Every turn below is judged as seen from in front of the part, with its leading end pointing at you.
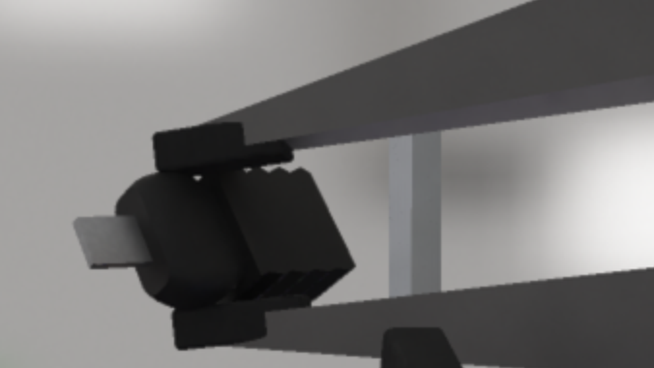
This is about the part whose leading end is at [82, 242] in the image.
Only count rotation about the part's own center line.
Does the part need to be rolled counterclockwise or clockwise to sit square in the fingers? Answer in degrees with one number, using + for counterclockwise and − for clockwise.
-24
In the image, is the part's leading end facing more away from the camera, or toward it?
Toward
